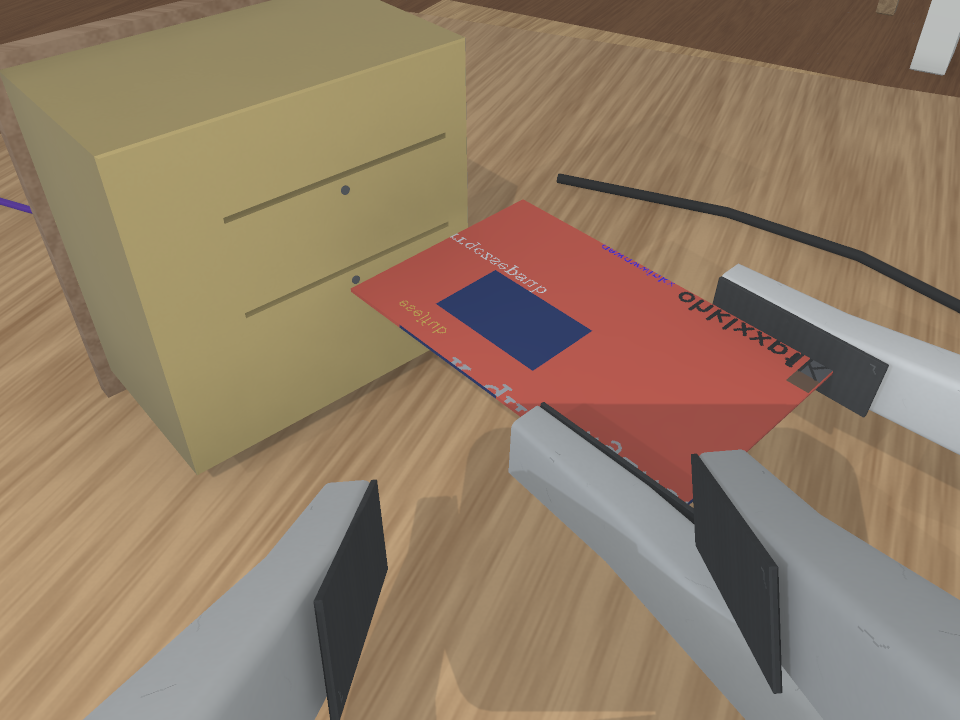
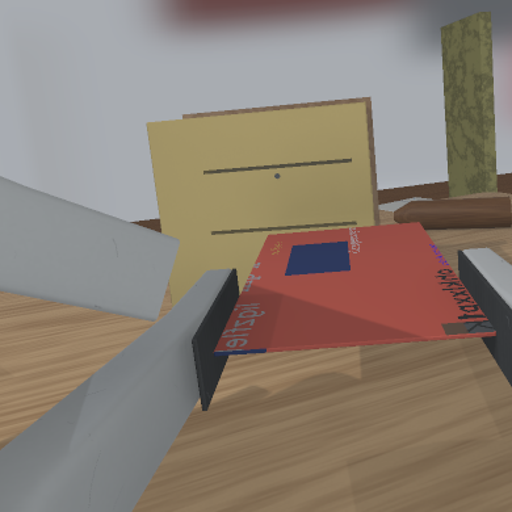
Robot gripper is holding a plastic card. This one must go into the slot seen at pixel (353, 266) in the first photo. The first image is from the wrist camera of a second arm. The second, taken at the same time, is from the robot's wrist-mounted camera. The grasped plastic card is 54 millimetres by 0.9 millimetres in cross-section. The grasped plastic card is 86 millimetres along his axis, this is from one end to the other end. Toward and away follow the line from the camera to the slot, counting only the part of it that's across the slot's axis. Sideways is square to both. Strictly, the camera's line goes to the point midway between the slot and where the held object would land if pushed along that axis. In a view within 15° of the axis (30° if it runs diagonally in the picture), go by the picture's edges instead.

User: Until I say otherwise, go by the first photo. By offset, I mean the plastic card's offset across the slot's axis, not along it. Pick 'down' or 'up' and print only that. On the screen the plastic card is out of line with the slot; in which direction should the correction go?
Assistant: down
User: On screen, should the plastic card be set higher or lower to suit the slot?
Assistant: lower
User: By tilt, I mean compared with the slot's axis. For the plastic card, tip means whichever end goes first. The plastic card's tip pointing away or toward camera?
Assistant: toward
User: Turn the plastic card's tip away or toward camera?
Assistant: away
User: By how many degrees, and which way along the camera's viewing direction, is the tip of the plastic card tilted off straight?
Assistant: 3° toward the camera
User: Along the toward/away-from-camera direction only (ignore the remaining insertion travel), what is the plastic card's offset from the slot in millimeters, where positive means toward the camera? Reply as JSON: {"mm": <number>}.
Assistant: {"mm": -15.4}
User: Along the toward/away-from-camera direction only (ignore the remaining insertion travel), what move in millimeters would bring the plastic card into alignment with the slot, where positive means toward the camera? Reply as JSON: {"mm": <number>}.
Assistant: {"mm": 15.4}
